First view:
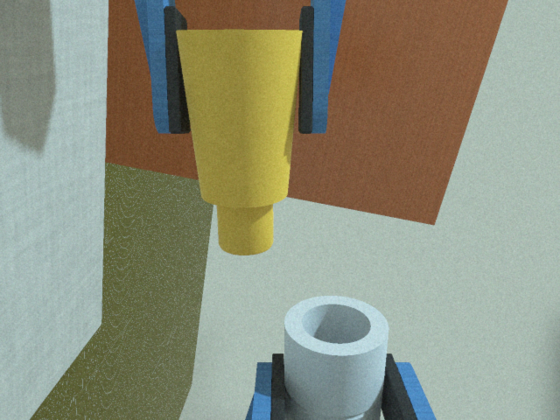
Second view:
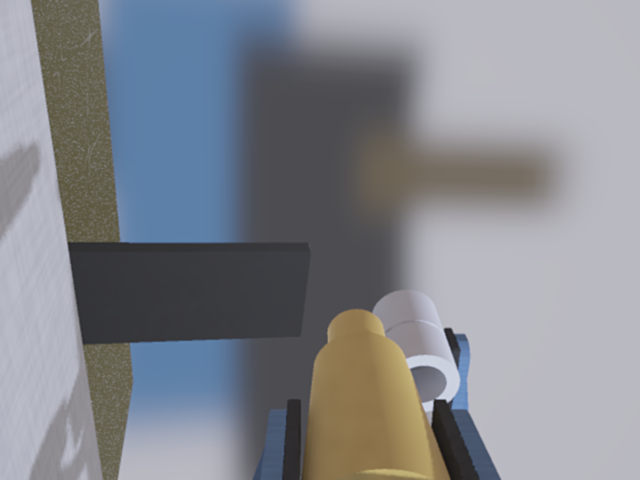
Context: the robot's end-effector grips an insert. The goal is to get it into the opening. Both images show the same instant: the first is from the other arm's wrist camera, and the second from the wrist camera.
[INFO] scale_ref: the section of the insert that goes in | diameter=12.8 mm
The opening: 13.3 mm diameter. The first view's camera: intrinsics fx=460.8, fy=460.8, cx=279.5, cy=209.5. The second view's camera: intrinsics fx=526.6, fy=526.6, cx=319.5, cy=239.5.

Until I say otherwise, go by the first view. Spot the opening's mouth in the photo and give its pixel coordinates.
(335, 322)
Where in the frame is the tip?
(246, 244)
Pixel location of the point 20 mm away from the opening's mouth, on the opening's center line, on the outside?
(340, 226)
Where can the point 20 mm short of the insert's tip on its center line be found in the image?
(243, 161)
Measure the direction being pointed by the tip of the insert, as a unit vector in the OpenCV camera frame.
[0.00, 0.94, 0.35]
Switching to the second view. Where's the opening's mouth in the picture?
(421, 384)
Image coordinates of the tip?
(355, 330)
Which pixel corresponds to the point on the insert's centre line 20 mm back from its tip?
(363, 395)
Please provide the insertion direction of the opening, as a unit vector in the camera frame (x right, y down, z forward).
[-0.02, -0.48, 0.88]
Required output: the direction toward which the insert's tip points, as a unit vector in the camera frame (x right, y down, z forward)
[-0.02, -0.48, 0.88]
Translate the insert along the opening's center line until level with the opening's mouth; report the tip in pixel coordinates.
(353, 314)
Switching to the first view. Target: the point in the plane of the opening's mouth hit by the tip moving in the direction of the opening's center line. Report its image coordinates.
(246, 268)
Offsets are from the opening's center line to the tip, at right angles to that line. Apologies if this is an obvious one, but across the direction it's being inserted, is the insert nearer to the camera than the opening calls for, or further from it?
further
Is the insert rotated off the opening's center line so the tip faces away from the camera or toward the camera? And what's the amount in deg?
0°
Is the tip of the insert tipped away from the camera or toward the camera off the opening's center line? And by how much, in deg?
0°
